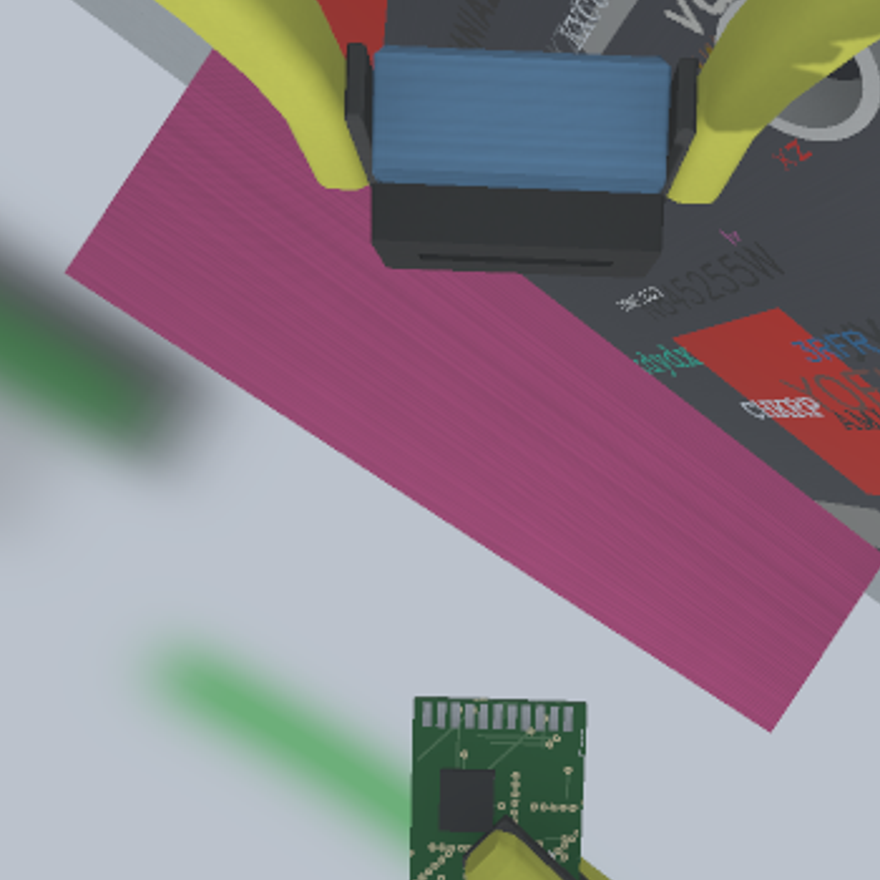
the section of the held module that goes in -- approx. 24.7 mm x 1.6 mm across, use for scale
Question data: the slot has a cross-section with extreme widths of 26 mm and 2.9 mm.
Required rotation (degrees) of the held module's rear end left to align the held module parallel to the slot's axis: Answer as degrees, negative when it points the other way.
0
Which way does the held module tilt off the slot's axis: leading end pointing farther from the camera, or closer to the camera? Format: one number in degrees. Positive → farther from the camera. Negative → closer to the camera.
0
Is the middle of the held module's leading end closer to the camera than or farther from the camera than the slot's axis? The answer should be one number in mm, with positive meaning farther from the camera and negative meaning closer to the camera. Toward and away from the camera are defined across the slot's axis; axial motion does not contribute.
0.0
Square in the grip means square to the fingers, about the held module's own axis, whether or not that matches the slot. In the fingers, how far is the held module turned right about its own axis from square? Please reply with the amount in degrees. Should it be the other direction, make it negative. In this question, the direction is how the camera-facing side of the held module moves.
0
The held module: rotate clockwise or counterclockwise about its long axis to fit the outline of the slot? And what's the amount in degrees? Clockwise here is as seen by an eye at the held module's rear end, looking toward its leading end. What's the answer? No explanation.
0°
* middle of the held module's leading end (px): [500, 700]
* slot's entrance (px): [515, 260]
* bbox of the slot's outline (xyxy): [418, 253, 613, 267]
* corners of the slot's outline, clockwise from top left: [418, 253], [613, 261], [610, 267], [420, 259]
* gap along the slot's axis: 60.8 mm
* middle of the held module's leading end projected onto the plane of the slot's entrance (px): [515, 260]
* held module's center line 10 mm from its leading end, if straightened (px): [498, 767]
